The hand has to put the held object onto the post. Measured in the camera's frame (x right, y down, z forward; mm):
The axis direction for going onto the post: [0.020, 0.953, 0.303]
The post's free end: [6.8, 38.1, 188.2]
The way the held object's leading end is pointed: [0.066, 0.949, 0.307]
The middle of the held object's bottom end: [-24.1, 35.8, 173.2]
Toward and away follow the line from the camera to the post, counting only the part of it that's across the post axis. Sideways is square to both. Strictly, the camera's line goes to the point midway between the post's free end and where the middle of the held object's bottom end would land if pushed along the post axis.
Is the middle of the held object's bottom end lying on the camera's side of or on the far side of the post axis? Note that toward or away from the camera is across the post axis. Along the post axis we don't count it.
Camera's side

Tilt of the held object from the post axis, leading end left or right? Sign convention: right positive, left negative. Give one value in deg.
+3

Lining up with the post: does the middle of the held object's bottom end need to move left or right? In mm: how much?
31.6 mm right

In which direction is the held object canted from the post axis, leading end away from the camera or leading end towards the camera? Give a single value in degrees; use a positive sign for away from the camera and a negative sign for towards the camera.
0
